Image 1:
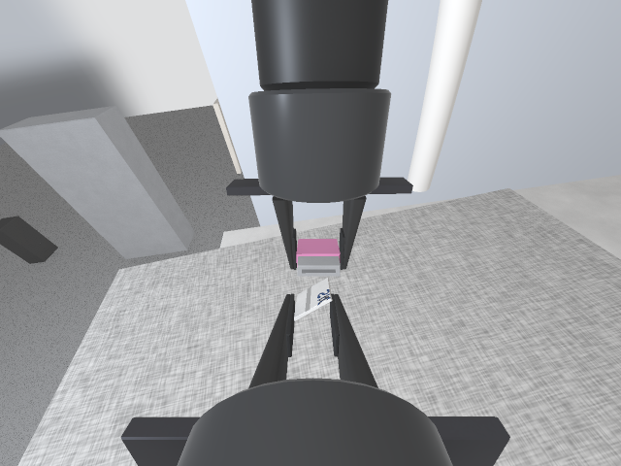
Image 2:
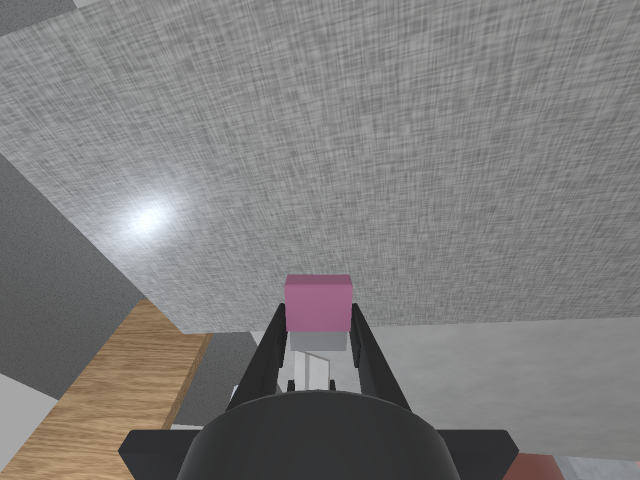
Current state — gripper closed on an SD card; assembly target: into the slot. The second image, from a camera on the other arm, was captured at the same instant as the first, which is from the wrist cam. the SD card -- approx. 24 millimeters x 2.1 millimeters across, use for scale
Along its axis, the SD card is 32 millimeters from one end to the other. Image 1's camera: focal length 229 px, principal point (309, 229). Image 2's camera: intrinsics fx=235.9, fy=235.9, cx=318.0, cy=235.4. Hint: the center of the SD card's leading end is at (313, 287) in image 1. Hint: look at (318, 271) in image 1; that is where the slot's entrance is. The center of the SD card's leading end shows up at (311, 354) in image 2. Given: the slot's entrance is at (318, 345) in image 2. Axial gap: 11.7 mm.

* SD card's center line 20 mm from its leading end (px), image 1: (312, 300)
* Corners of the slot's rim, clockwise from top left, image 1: (301, 269), (335, 269), (335, 272), (301, 273)
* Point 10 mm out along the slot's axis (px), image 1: (319, 279)
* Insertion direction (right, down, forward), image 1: [0.01, -0.39, 0.92]
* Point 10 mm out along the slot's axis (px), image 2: (318, 359)
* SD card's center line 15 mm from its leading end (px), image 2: (311, 378)
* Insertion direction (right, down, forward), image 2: [0.00, -0.95, -0.31]
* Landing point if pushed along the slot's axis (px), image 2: (311, 338)
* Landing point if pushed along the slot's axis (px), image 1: (313, 277)

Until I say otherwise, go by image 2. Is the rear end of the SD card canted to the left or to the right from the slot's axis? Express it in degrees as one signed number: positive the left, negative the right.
+1

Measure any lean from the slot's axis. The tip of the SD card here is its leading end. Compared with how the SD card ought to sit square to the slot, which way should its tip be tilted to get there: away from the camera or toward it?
Toward it

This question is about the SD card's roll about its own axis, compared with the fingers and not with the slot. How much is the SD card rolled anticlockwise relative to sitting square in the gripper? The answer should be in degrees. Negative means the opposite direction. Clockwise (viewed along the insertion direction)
+30

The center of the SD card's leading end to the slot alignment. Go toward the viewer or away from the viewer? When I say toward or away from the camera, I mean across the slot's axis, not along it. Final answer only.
Toward

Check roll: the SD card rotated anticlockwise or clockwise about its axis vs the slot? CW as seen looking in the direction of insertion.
Anticlockwise
